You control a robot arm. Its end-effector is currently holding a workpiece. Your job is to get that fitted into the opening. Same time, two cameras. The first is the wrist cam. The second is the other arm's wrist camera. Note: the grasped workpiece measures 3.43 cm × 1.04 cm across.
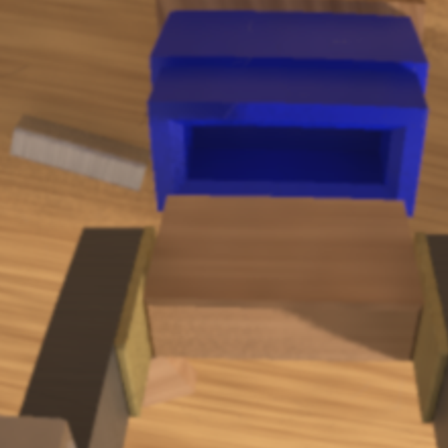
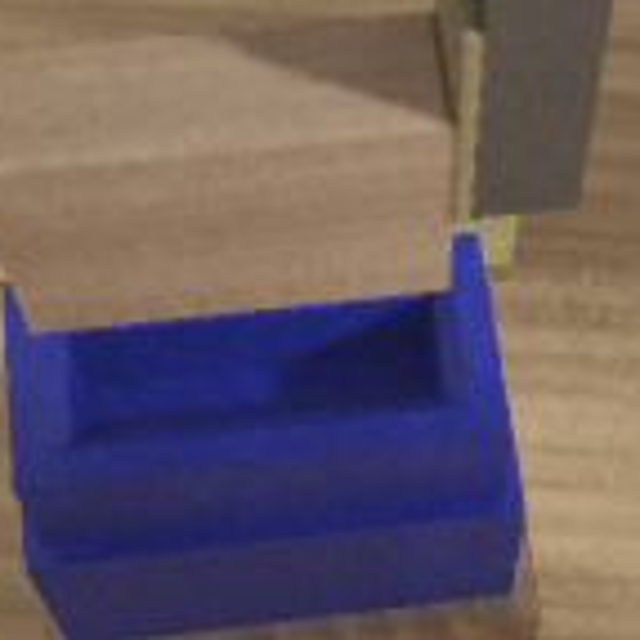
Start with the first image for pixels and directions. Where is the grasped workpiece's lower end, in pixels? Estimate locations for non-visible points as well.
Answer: (284, 223)
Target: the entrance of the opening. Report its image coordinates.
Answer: (286, 160)
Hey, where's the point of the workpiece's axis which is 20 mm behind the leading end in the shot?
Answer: (283, 316)
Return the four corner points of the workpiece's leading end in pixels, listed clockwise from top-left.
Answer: (172, 196), (398, 201), (391, 249), (177, 245)
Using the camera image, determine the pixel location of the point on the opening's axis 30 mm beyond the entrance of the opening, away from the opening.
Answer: (283, 276)
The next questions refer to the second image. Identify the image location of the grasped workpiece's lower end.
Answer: (236, 261)
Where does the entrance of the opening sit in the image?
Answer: (253, 356)
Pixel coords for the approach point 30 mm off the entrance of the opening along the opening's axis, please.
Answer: (221, 171)
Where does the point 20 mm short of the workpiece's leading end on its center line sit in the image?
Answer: (211, 115)
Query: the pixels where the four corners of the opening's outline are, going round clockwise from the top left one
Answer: (60, 324), (431, 285), (447, 388), (68, 431)
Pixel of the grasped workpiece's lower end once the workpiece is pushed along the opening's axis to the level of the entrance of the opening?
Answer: (254, 359)
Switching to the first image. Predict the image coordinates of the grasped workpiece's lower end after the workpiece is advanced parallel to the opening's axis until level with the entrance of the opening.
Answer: (286, 162)
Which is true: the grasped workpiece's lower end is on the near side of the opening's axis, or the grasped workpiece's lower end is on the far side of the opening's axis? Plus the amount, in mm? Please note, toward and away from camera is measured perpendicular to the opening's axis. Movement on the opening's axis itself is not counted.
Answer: Far side, 0.3 mm
